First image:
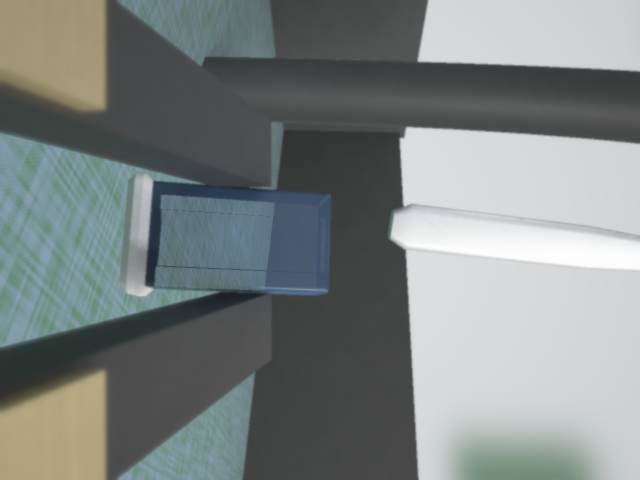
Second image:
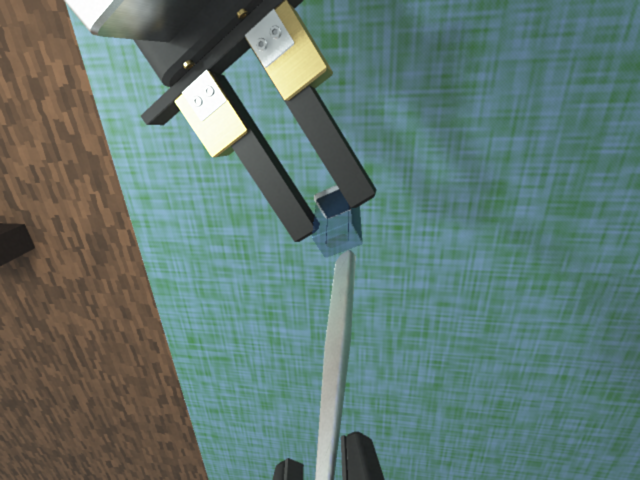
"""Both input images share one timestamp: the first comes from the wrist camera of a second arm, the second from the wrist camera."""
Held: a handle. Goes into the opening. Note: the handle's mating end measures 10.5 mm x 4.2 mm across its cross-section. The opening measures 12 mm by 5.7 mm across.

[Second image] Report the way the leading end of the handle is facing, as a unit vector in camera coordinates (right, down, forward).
[0.12, -0.61, 0.79]
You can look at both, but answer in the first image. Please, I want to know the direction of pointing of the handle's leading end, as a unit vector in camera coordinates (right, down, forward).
[-0.98, -0.11, -0.14]
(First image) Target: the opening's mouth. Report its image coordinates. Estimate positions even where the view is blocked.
[323, 246]
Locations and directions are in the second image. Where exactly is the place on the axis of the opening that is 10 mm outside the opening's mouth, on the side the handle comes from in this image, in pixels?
[337, 254]
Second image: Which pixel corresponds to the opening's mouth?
[337, 241]
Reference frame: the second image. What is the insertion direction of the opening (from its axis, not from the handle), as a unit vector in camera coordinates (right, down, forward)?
[0.05, -0.61, 0.79]
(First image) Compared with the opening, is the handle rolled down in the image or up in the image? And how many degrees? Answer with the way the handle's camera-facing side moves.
down, 16°
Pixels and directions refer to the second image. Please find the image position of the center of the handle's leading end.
[346, 254]
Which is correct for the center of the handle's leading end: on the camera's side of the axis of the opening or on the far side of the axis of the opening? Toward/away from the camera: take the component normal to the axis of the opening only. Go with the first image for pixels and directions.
camera's side
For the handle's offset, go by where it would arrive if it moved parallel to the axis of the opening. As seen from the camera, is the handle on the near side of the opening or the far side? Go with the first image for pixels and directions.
near
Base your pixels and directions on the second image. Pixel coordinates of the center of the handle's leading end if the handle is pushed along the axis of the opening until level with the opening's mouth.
[345, 234]
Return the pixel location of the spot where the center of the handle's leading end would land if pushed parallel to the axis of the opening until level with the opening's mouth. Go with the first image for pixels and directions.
[325, 220]
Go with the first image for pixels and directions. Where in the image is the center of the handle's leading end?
[391, 224]
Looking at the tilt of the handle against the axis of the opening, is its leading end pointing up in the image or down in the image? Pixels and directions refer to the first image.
up
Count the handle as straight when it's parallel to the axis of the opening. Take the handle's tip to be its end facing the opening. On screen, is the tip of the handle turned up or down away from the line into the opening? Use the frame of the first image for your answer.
up
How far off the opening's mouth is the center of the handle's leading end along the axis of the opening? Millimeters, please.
15.0 mm
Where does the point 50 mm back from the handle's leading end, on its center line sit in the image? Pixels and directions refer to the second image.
[337, 349]
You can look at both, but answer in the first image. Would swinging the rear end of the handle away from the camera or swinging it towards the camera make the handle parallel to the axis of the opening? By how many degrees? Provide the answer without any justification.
away, 3°
